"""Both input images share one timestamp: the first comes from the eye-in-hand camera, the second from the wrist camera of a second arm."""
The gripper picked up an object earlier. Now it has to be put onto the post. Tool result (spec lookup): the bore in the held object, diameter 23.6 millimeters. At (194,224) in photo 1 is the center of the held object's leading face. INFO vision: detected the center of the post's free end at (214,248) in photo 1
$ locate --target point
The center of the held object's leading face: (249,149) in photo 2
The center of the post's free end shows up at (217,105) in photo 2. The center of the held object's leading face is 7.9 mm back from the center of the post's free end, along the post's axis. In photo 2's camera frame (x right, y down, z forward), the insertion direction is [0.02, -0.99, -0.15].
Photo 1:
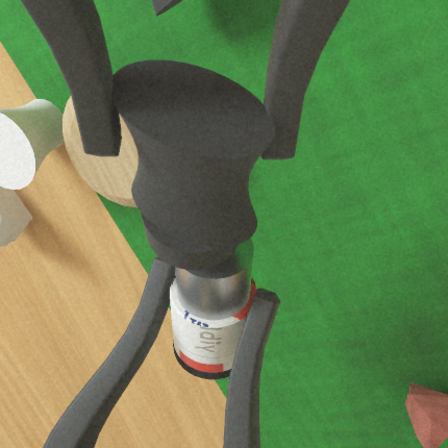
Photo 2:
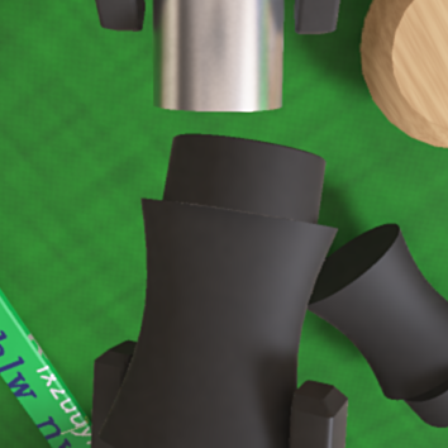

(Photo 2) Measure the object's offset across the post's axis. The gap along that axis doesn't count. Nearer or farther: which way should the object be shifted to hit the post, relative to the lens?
Farther

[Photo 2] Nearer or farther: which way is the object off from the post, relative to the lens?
Nearer

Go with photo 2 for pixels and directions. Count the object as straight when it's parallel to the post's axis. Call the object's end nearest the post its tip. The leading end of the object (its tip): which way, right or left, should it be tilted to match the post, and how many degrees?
Left, 8°

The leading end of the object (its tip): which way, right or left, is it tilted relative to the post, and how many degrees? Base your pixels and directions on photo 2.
Right, 8°

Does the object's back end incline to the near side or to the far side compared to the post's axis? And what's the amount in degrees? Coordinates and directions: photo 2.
Near side, 16°

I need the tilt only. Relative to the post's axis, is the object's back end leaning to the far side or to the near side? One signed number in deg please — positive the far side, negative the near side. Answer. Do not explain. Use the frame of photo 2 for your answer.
-16
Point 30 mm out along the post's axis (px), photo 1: (215,168)
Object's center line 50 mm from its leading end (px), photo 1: (191,114)
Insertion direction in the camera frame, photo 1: [-0.02, 0.67, 0.74]
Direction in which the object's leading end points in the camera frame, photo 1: [-0.03, 0.41, 0.91]
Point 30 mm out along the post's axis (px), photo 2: (216,264)
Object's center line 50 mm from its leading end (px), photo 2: (204,434)
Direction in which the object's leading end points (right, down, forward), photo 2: [0.15, -0.98, 0.13]
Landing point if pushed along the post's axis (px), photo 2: (250,106)
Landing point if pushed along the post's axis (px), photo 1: (194,244)
